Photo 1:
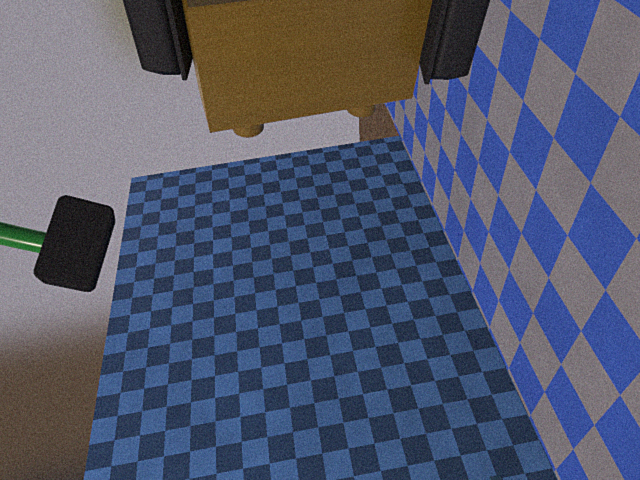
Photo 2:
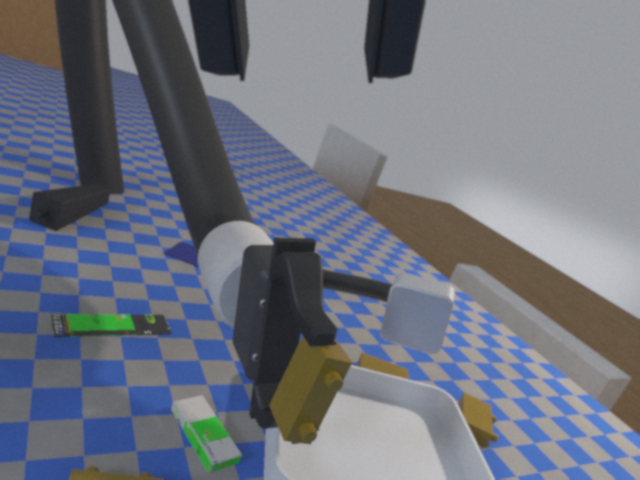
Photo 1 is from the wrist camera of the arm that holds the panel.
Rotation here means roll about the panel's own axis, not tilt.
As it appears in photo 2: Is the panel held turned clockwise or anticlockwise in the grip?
clockwise
